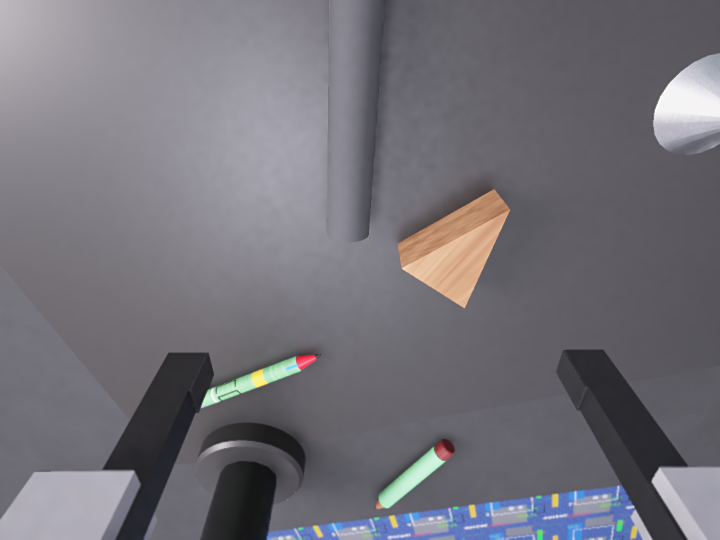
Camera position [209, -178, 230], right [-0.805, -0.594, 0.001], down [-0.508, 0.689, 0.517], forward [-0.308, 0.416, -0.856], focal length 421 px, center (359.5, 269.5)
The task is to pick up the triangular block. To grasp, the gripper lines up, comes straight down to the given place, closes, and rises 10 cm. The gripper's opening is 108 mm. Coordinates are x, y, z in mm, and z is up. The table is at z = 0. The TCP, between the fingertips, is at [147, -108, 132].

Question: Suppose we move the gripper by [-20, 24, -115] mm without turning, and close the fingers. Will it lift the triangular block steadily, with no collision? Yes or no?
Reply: No
